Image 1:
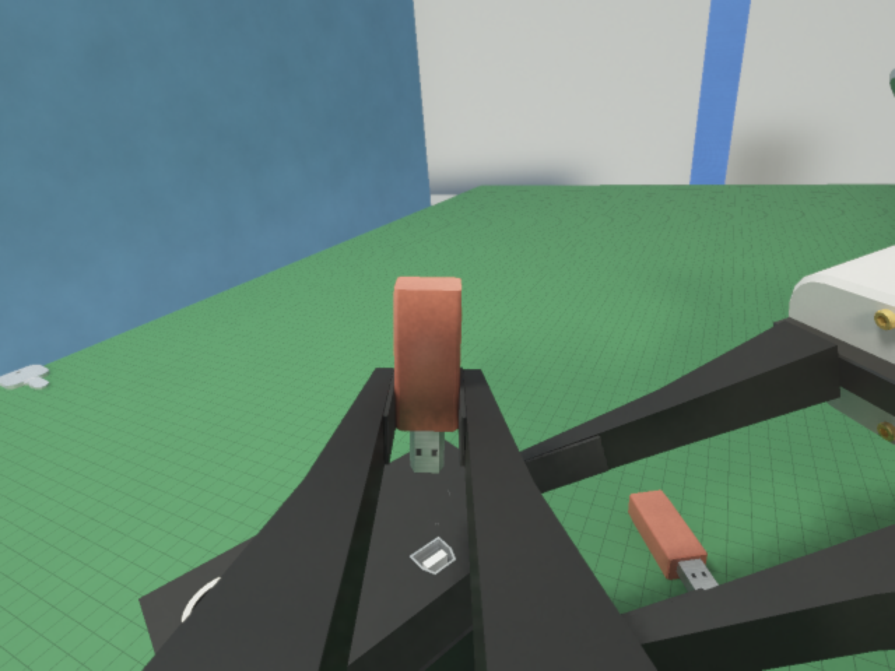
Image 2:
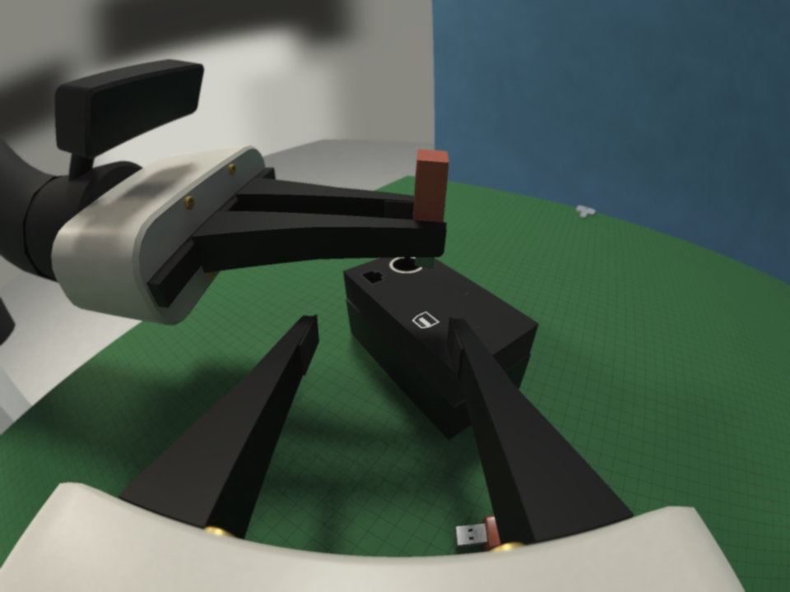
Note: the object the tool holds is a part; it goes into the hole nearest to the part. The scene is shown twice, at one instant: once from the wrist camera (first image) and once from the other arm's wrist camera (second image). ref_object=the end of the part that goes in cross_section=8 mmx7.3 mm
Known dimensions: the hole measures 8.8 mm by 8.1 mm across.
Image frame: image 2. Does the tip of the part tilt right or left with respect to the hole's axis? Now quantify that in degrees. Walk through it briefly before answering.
Tip at [424, 262]
30 mm back along its center line: [429, 193]
If it were straight, that would be at [424, 190]
The difference has a component of 5.4 px right
At about 2.8 px/mm, that's 5.4 / 2.8 = 1.9 mm
Its top leans asin(1.9 / 30) = 4° that way, so its tip points left
So: 4° left

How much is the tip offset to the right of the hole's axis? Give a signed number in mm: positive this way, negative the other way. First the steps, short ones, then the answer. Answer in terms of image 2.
Tip at [424, 262], hole at [424, 320]
Gap along the axis ≈ 30.7 mm
Pushed straight in, it lands at [423, 321]
Its miss has a component of 1.7 px left
Scale that way ≈ 2.2 px/mm
Offset = 1.7 / 2.2 = 0.8 mm
So: -0.8

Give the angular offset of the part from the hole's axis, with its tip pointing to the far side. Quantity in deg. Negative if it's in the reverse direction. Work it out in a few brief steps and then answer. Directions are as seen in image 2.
If it were straight, the part would be seen about 61° from end-on
It's seen about 55° from end-on
Its top leans 61 - 55 = 6° to the near side, so its tip points to the far side
So: 6

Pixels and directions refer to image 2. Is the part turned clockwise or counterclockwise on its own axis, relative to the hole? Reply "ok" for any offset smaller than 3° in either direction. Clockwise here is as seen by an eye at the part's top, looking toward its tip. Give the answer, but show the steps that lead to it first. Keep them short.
Across its tip, its midline runs from [414, 261] to [433, 263]
Matched to the hole, that would run from [416, 265] to [431, 259]
So it's rolled about 39° clockwise
So: Clockwise

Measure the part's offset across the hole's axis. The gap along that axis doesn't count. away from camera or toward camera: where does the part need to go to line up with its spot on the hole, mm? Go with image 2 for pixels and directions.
away from camera, 0.8 mm
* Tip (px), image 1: [427, 464]
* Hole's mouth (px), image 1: [434, 556]
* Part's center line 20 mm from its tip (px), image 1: [427, 388]
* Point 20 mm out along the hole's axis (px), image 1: [427, 497]
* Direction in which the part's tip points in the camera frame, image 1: [-0.02, 0.94, 0.35]
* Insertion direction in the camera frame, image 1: [0.07, 0.91, 0.41]
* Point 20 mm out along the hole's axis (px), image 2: [425, 283]
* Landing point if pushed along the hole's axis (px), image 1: [437, 558]

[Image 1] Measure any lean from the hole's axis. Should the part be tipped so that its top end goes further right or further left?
left
